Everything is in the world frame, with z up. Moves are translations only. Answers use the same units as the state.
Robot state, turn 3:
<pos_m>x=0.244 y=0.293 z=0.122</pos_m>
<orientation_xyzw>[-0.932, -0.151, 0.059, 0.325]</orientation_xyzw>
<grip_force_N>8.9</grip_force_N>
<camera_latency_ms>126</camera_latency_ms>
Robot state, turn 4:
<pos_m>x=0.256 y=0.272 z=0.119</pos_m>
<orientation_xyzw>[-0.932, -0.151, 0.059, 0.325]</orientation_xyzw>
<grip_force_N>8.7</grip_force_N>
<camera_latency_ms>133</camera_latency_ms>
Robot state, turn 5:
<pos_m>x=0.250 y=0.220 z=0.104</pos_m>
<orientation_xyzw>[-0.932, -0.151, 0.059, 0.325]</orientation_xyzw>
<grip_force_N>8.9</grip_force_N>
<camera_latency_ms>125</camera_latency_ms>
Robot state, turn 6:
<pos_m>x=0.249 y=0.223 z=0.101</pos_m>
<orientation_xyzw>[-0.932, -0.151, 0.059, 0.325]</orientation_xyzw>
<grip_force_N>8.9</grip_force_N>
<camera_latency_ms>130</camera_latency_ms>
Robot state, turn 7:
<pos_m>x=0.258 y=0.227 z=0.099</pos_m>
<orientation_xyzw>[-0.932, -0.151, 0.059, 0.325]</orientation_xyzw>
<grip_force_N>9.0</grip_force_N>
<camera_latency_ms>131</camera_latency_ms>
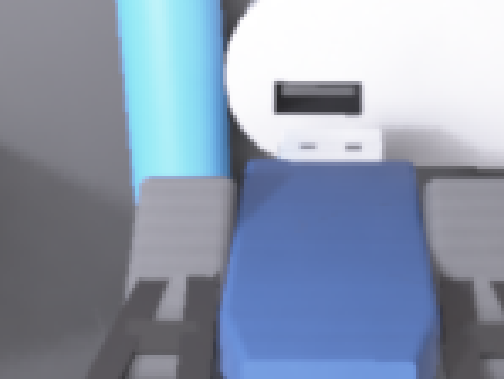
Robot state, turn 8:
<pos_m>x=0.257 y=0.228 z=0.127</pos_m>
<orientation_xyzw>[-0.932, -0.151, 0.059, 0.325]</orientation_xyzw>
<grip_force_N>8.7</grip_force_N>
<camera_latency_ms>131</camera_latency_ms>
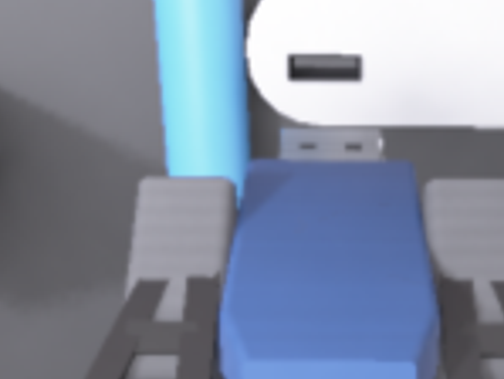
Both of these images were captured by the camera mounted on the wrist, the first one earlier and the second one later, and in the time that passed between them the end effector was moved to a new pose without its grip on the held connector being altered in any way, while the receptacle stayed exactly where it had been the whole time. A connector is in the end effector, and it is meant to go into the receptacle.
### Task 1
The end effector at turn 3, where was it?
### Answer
x=0.244 y=0.293 z=0.122

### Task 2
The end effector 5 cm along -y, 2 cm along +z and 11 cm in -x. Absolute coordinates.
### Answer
x=0.147 y=0.178 z=0.147
